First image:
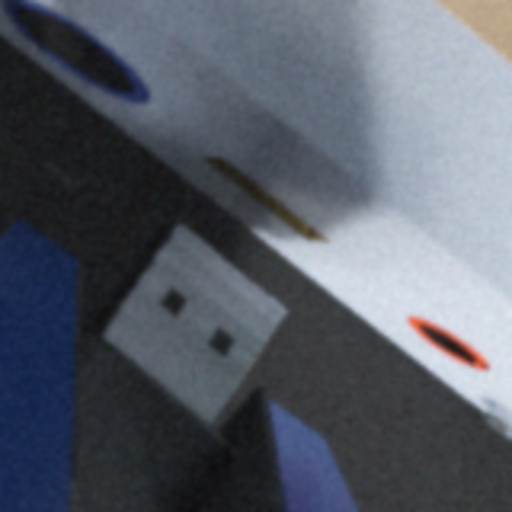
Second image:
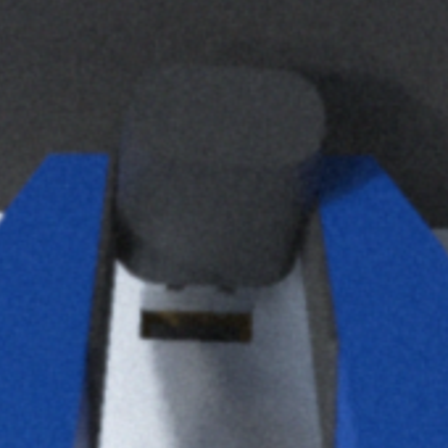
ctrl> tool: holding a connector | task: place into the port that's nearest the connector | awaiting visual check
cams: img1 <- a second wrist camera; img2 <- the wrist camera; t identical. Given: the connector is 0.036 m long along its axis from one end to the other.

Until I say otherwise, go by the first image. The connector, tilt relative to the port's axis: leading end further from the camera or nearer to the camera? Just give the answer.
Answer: Further

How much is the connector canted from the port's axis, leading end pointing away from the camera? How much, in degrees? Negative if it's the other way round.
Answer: 3.3

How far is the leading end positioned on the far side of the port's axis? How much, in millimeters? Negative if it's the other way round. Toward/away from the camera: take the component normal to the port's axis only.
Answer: 0.0

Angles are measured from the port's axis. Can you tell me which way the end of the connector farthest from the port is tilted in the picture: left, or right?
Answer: Left

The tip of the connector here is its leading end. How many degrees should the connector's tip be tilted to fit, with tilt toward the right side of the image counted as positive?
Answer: -1.6°

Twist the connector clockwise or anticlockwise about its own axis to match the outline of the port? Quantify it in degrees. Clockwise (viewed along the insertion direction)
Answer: Clockwise, 1.0°

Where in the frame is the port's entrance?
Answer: [265, 199]

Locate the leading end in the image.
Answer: [224, 266]

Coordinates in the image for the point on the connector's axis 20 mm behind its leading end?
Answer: [88, 468]

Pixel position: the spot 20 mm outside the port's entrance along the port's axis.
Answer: [138, 401]

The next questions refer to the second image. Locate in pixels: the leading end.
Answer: [197, 291]

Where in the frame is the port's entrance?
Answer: [195, 320]

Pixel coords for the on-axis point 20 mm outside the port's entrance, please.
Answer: [201, 227]

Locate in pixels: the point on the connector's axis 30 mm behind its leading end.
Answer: [221, 149]

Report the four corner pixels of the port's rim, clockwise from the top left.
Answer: [140, 297], [252, 301], [252, 343], [138, 339]

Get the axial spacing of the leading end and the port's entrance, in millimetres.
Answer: 6.7 mm

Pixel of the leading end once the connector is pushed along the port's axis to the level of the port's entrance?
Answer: [195, 320]

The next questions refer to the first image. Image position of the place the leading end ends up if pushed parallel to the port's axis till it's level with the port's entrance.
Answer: [266, 200]

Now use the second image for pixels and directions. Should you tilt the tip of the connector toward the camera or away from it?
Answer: toward

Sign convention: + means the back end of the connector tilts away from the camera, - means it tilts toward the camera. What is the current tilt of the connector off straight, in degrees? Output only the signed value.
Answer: -2.5
